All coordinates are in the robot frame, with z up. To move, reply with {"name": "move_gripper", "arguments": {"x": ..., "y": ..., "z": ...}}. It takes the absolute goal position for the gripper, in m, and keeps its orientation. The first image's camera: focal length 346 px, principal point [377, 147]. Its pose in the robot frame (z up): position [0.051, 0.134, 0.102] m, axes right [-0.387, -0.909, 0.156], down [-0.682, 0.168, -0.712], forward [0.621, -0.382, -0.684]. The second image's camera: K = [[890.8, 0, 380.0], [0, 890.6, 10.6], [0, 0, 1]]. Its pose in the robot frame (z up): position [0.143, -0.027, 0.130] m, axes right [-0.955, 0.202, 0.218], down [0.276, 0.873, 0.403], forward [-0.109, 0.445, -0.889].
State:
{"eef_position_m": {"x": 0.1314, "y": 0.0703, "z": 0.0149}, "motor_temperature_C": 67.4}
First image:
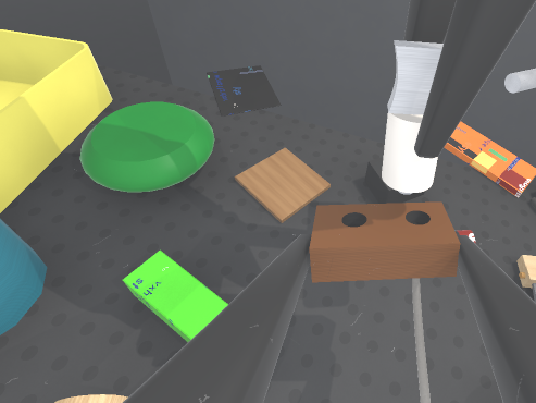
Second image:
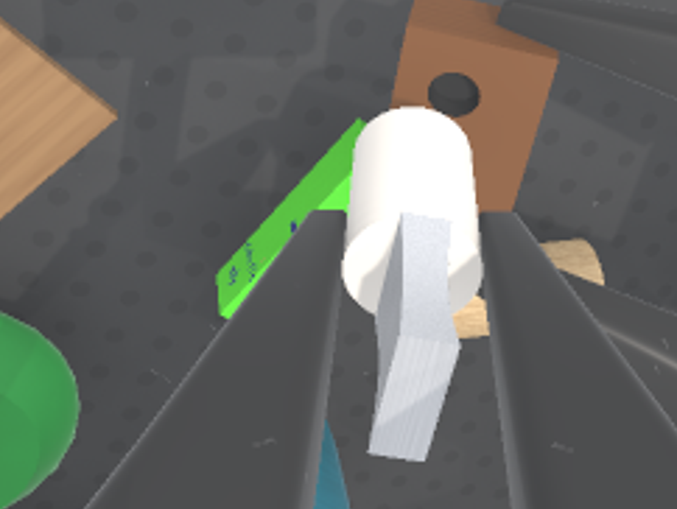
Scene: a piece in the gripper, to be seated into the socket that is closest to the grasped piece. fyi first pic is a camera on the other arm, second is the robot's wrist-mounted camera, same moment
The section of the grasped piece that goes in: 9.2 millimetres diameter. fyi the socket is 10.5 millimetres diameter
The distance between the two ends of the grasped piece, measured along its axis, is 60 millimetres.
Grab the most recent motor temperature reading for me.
67.4 C
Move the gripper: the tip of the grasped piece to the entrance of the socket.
{"name": "move_gripper", "arguments": {"x": 0.1206, "y": 0.0681, "z": 0.0081}}
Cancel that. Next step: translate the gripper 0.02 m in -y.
{"name": "move_gripper", "arguments": {"x": 0.1314, "y": 0.0503, "z": 0.0149}}
